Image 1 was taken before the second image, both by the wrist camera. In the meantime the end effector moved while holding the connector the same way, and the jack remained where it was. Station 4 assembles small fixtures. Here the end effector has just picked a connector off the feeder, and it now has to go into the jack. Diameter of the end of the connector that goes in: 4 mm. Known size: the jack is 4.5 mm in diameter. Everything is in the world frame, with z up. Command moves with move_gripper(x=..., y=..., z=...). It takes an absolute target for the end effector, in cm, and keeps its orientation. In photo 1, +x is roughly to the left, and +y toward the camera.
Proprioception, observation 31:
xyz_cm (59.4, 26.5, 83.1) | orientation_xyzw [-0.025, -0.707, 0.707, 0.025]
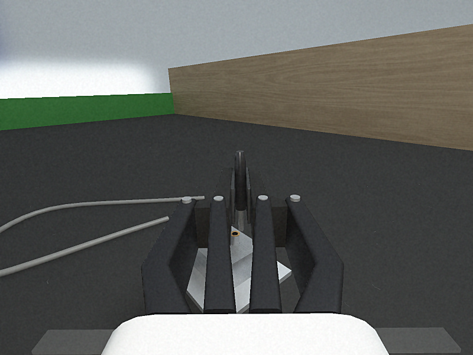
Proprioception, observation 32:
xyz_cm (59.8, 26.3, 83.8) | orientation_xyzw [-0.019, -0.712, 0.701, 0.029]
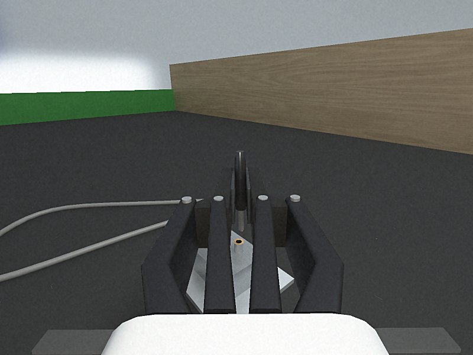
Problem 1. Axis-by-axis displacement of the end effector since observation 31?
(0.4, -0.2, 0.7)
